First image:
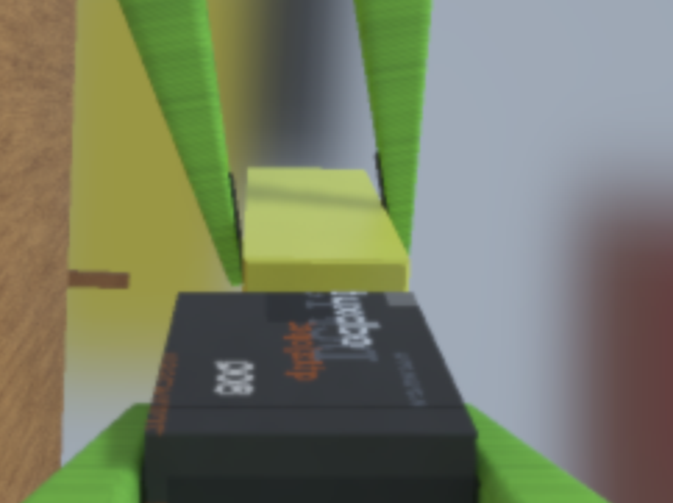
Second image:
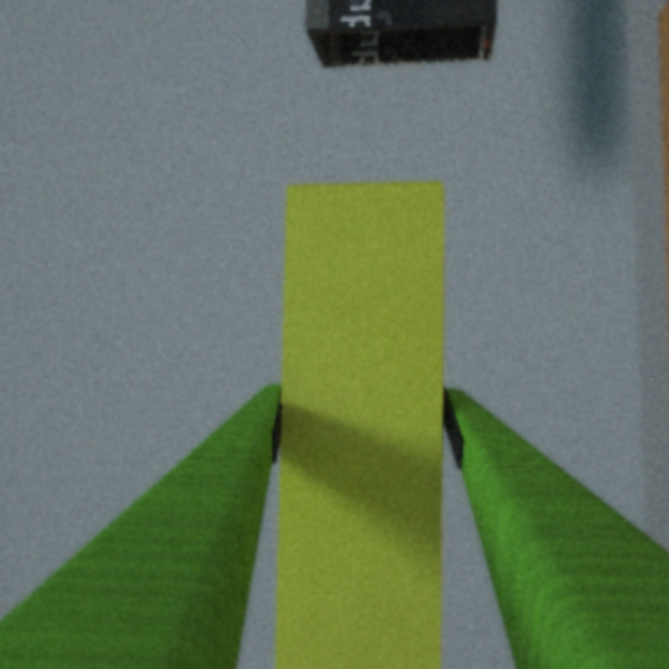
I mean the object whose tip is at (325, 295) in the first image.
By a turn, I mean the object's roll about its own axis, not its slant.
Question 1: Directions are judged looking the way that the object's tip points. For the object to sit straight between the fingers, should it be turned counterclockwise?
No
